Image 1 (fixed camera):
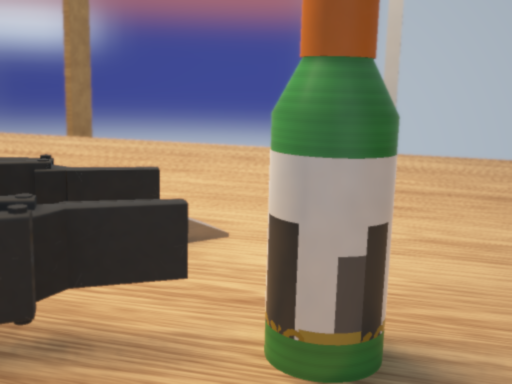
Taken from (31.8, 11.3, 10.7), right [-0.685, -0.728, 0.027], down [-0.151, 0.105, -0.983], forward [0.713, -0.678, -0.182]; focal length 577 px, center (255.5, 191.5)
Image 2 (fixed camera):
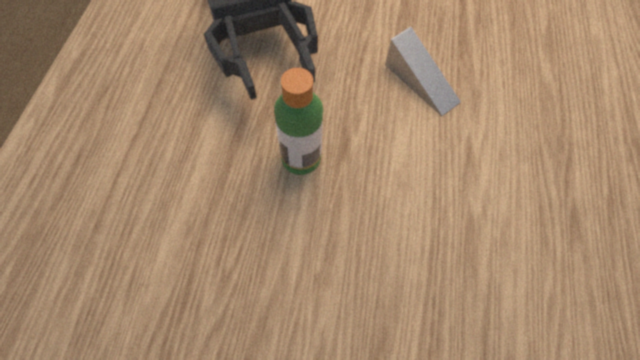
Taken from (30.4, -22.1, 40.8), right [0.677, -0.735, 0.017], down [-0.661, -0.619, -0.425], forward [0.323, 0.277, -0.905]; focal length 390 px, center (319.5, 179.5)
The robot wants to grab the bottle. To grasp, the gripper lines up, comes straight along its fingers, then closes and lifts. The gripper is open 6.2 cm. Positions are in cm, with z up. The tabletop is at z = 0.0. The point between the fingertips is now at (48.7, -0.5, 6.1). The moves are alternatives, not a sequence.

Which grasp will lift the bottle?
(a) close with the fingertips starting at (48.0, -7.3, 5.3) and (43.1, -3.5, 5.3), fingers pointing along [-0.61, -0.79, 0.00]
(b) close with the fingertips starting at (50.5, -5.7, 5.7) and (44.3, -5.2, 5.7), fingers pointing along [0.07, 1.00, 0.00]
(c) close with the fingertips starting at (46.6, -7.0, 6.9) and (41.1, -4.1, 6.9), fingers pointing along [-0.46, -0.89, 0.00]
(a)
